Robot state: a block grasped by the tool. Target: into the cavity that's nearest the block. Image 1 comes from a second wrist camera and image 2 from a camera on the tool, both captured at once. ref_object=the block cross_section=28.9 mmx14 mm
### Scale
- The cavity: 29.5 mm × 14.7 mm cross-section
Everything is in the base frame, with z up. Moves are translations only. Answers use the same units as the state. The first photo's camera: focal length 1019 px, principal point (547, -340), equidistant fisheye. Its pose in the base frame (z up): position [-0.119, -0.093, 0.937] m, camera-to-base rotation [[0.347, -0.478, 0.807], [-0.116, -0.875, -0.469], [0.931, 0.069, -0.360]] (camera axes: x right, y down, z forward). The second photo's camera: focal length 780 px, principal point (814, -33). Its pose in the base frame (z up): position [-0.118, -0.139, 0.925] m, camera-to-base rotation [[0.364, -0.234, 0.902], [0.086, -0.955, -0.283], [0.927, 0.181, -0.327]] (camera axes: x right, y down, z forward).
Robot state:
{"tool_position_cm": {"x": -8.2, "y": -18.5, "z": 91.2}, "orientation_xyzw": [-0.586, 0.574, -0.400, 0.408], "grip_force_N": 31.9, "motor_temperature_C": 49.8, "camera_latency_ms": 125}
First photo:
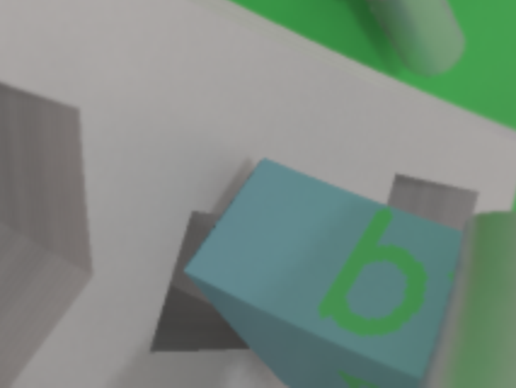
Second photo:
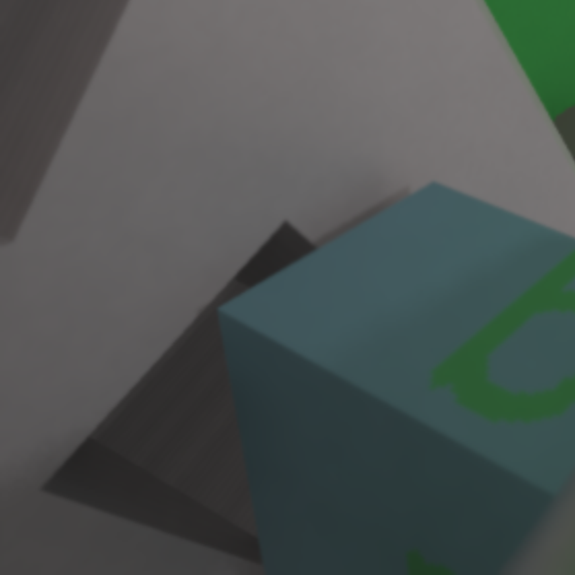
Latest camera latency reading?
125 ms
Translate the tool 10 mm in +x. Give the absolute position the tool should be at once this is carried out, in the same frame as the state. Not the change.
{"x": -7.2, "y": -18.5, "z": 91.2}
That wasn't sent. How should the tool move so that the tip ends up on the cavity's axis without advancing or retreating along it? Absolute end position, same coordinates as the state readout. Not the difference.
{"x": -8.3, "y": -18.6, "z": 91.2}
